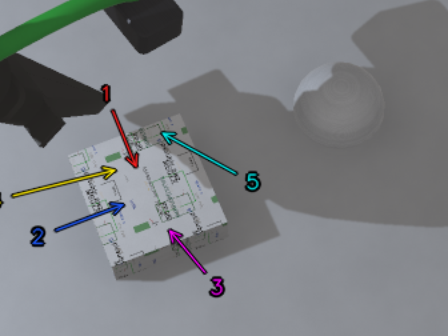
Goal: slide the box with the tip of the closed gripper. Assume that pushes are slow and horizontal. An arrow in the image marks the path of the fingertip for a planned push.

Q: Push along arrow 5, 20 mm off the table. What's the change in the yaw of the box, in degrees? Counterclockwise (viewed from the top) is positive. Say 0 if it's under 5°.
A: 27
